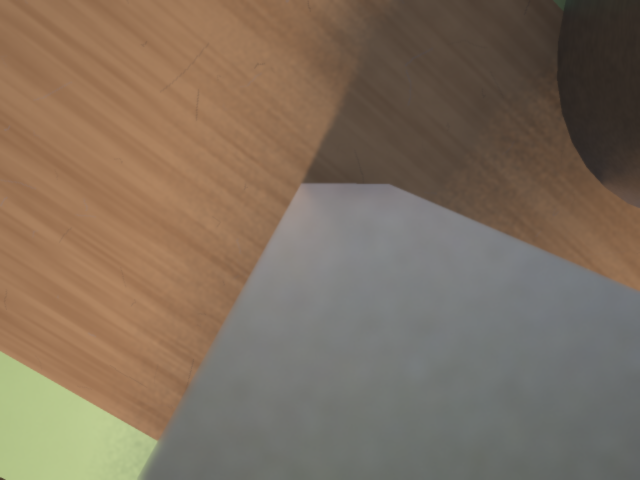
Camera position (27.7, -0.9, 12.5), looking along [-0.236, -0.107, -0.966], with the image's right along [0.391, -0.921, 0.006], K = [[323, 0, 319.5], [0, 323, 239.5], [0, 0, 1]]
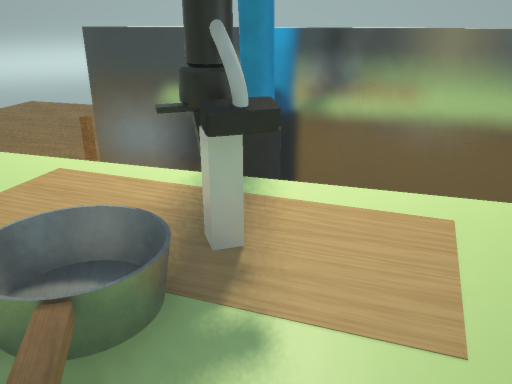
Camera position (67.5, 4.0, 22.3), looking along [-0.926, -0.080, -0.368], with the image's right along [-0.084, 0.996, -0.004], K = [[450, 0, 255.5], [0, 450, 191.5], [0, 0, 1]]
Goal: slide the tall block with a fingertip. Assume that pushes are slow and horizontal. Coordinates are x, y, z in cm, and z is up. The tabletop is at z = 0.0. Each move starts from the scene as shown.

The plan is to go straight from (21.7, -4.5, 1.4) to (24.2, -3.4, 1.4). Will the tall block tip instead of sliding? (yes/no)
no

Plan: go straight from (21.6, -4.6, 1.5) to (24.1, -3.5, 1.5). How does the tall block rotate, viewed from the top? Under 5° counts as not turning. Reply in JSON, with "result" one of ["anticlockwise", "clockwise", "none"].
{"result": "none"}

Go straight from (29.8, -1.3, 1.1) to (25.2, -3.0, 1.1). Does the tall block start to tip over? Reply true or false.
false
